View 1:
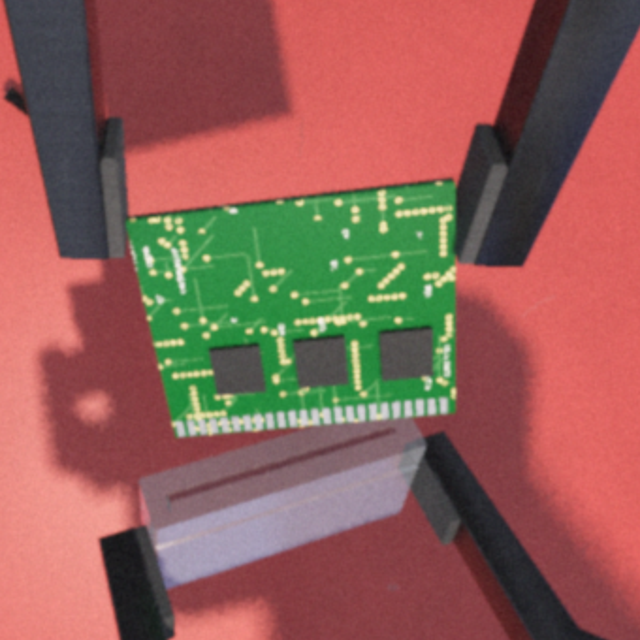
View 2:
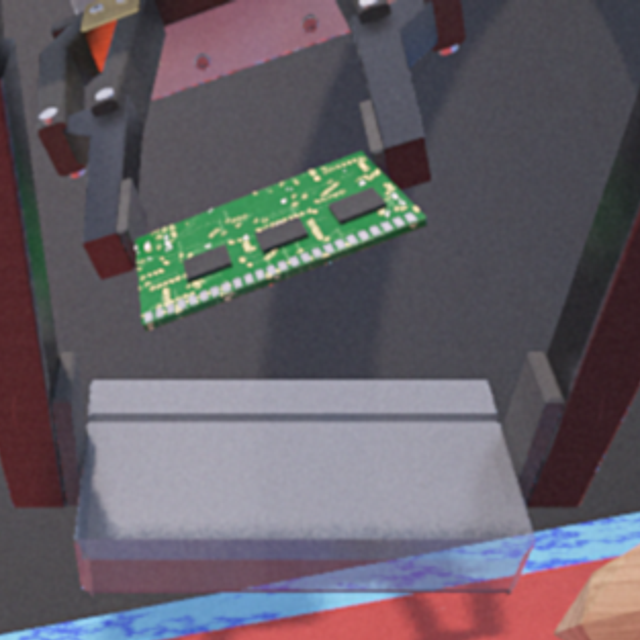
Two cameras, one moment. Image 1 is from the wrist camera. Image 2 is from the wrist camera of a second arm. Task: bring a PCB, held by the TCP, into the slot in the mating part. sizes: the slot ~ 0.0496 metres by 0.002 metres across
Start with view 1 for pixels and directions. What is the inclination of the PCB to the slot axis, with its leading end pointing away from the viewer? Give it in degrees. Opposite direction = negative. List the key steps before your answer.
Leading end at (312, 423)
30 mm back along its center line: (296, 286)
If it were straight, that would be at (333, 317)
The difference has a component of 28.9 px away from the viewer
At about 4.91 px/mm, that's 28.9 / 4.91 = 5.9 mm
Its tail end leans asin(5.9 / 30) = 11° that way, so its leading end points toward the viewer
So: -11

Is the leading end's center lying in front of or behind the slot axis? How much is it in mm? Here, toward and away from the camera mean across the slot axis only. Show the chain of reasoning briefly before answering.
View 1: leading end at (312, 423), slot at (285, 461)
View 2: leading end at (282, 276), slot at (287, 407)
Let g be the gap along the axis, d the offset away from view 1's camera, and s the offset to the right in view 1
s ≈ 3.8 mm
In view 1 it looks 7.5 mm out along the axis: 0.49 g + 0.87 d - 0.02 s = 7.5
In view 2 it looks 21.6 mm out along the axis: 0.7 g - 0.65 d + 0.3 s = 21.6
Solving: g = 24.5 mm, d = -5.1 mm
So: 5.1 mm in front

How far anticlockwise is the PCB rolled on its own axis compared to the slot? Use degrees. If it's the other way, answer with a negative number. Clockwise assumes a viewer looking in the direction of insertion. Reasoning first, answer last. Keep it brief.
Across its leading end, its midline runs from (179, 434) to (451, 410)
Matched to the slot, that would run from (184, 468) to (433, 380)
So it's rolled about 19° clockwise
So: -19

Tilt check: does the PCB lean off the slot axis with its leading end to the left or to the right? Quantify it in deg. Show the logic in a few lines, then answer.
Leading end at (312, 423)
30 mm back along its center line: (296, 286)
If it were straight, that would be at (333, 317)
The difference has a component of 42.4 px to the left
At about 6.49 px/mm, that's 42.4 / 6.49 = 6.5 mm
Its tail end leans asin(6.5 / 30) = 13° that way, so its leading end points to the right
So: 13° right

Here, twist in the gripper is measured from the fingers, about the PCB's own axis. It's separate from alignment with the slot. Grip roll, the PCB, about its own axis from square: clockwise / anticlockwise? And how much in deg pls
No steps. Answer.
1° clockwise
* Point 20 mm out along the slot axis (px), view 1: (294, 407)
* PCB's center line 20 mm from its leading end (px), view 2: (265, 238)
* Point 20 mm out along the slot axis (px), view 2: (279, 324)
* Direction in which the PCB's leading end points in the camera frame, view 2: [0.08, 0.54, -0.84]
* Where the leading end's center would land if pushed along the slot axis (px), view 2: (292, 376)
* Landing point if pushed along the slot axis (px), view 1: (299, 489)

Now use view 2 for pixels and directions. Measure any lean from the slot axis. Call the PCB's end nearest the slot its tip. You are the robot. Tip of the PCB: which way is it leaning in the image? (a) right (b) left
a

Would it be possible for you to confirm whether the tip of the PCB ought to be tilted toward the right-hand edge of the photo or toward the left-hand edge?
It ought to be tilted toward the left-hand edge.
